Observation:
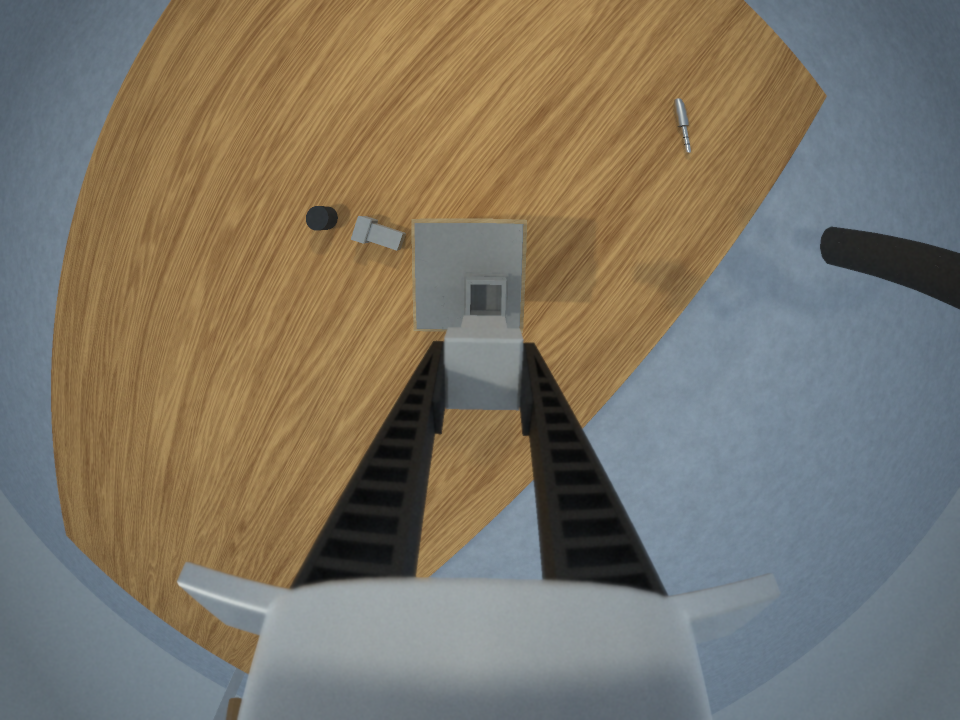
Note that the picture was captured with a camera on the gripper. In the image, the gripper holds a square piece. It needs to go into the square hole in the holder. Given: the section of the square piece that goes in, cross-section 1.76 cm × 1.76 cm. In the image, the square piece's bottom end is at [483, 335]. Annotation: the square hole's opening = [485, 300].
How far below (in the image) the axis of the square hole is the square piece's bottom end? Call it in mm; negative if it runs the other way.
-0.3
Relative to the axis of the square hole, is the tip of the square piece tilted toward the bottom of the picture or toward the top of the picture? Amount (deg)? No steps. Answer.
0°
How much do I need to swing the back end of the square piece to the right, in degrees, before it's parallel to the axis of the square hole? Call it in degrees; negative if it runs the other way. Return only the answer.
0
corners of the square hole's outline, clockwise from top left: [470, 284], [502, 285], [501, 315], [470, 315]
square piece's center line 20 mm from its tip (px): [483, 349]
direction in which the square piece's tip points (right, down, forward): [0.01, -0.33, 0.94]
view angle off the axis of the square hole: 11°
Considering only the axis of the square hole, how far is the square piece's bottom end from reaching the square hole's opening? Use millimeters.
Can't tell exactly when looking along the axis: about 66 to 93 mm. A look from the side would settle it.
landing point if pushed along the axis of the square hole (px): [484, 299]
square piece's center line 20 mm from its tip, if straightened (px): [483, 349]
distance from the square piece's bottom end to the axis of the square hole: 1.0 mm
